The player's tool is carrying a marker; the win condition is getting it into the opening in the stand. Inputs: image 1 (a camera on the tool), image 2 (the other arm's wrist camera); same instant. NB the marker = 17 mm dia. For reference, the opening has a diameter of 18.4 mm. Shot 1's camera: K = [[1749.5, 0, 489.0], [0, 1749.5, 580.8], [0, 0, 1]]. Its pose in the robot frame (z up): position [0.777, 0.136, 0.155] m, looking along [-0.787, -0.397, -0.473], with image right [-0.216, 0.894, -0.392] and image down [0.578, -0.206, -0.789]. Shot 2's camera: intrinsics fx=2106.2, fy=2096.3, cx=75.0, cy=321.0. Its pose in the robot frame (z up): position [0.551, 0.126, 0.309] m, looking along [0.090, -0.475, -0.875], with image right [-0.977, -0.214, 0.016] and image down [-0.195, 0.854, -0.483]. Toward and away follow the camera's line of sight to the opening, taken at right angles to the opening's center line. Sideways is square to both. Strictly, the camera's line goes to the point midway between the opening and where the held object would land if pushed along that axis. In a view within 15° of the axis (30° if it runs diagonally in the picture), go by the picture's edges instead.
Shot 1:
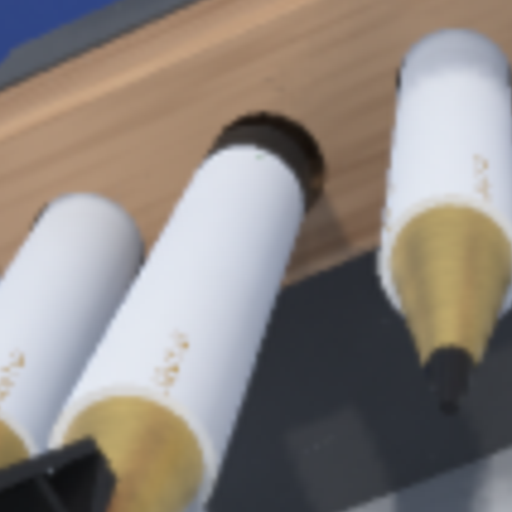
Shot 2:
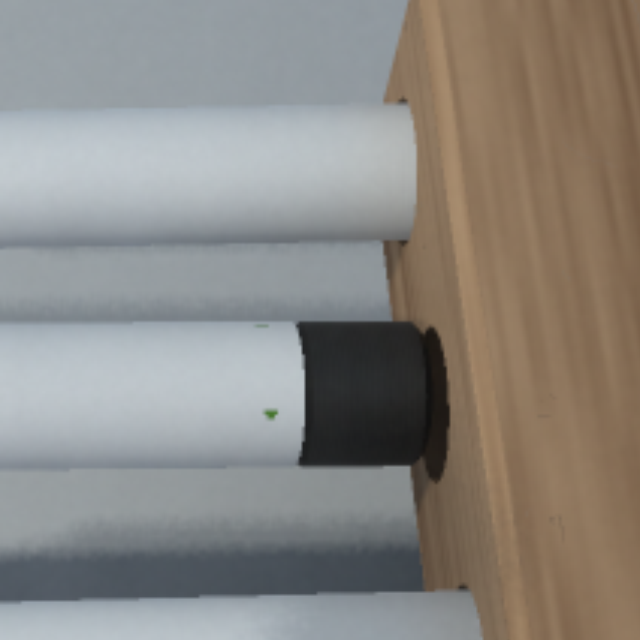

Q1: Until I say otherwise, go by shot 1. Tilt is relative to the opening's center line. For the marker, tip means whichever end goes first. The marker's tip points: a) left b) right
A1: b

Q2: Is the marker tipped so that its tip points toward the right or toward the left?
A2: Its tip points toward the right.

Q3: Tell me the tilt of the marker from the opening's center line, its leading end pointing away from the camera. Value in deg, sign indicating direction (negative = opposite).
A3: 2

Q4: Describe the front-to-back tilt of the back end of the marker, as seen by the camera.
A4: Leaning toward the camera
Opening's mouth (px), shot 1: [267, 170]
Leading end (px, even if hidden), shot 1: [257, 177]
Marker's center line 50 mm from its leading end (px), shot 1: [213, 278]
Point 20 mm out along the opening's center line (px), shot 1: [254, 211]
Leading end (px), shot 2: [417, 393]
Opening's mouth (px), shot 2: [432, 404]
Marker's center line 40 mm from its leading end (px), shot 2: [76, 395]
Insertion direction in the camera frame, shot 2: [1.00, -0.02, 0.03]
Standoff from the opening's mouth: 2 mm
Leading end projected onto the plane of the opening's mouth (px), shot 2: [431, 393]
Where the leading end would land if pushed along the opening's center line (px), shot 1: [259, 174]
